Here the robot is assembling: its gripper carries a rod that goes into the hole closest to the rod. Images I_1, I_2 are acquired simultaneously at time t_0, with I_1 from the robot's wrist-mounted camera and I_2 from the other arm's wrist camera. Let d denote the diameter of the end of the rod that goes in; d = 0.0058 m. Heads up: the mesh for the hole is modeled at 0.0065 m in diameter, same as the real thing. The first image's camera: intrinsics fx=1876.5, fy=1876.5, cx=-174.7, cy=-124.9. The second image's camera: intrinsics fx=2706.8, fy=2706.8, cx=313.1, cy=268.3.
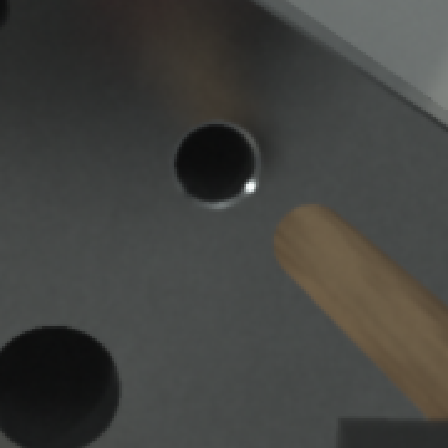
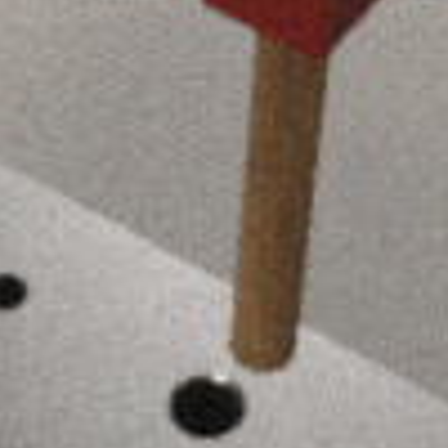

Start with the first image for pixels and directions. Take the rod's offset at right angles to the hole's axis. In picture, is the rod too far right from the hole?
Yes
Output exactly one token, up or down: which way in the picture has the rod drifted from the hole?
down
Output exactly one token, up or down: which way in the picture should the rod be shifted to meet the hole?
up
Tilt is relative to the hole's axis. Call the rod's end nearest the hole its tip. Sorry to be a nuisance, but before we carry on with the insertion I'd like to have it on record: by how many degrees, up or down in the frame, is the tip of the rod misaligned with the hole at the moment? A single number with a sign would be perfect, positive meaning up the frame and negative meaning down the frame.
-2°
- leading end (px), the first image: (311, 242)
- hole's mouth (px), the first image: (215, 164)
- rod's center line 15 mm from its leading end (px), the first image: (379, 305)
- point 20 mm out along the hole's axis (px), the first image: (272, 245)
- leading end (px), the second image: (262, 347)
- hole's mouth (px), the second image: (207, 406)
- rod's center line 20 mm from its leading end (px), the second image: (278, 191)
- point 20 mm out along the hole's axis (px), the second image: (207, 268)
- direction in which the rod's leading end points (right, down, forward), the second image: [-0.08, 0.65, 0.75]
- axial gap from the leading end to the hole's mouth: 12 mm
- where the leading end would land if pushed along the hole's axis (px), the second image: (260, 428)
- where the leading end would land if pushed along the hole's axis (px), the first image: (274, 194)
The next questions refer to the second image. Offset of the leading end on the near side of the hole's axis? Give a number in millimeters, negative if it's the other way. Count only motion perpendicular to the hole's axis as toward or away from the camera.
2
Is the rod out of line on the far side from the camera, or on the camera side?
On the camera side, 2 mm.
